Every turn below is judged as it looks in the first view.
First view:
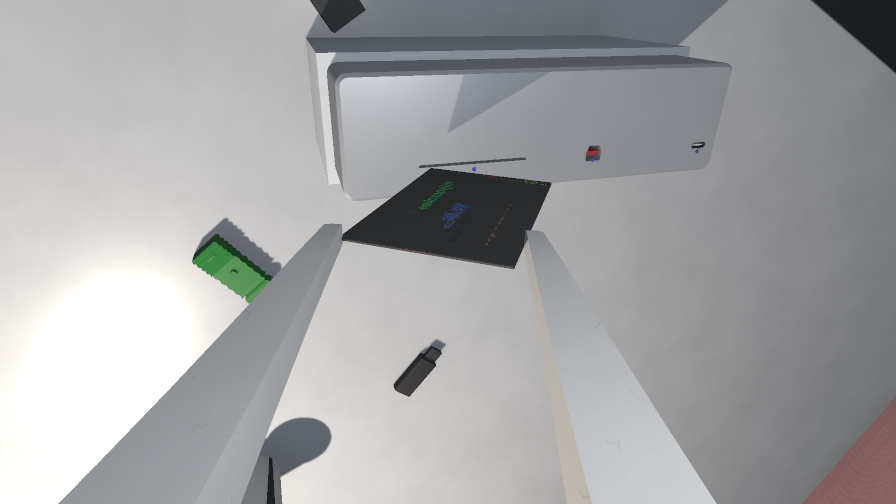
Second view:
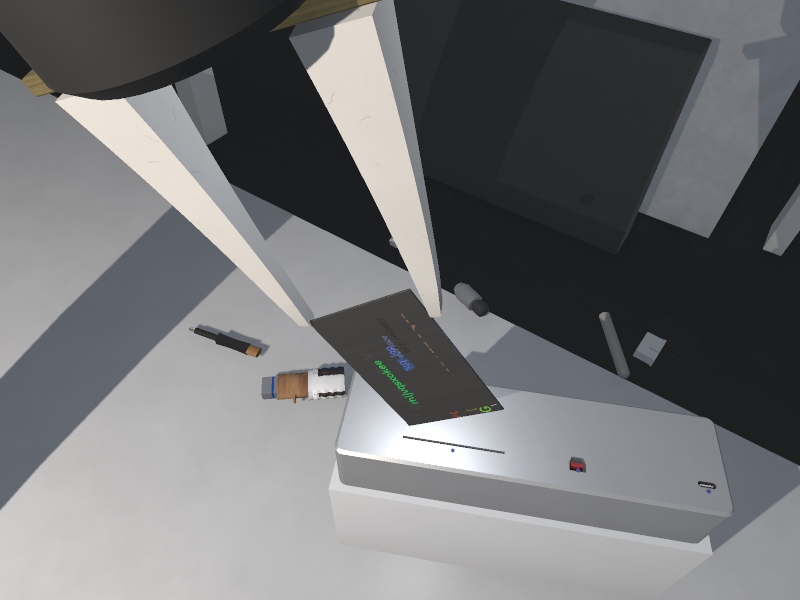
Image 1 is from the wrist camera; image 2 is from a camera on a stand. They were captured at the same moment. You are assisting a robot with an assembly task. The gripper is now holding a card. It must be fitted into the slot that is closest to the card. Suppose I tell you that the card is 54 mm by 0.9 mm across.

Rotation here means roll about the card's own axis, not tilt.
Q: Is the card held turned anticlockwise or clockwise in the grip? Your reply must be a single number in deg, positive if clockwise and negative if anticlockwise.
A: +1
